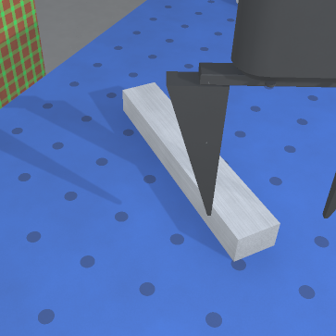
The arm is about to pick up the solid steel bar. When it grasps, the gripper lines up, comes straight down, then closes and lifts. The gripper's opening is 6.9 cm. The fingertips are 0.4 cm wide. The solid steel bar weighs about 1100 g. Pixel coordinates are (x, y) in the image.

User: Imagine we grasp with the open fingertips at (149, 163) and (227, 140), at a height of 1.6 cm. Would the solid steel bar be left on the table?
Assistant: No
